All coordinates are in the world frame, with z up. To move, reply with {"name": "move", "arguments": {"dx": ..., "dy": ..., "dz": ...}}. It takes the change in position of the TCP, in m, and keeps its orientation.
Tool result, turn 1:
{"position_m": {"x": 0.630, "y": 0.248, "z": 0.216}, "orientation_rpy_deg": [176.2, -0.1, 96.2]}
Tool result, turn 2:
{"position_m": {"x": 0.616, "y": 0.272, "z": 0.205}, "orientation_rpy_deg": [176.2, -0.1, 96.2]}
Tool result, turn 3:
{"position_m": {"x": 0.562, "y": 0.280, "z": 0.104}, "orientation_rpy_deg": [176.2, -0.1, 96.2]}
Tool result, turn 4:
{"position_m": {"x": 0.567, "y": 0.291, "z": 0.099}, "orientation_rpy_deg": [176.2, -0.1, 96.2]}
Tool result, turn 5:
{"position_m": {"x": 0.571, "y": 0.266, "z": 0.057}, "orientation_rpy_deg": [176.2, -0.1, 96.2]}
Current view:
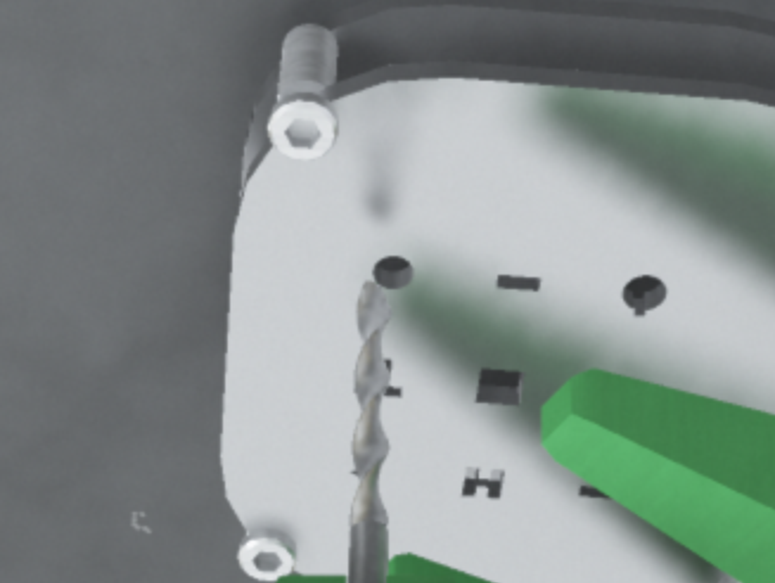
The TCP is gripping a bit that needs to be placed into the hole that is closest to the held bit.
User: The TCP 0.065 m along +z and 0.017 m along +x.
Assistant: {"name": "move", "arguments": {"dx": 0.017, "dy": 0.000, "dz": 0.065}}
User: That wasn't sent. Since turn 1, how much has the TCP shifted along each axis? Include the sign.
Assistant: {"x": -0.059, "y": 0.018, "z": -0.159}
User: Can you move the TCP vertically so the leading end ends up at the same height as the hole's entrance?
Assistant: {"name": "move", "arguments": {"dx": 0.000, "dy": 0.000, "dz": -0.006}}
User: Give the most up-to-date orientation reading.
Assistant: [176.2, -0.1, 96.2]
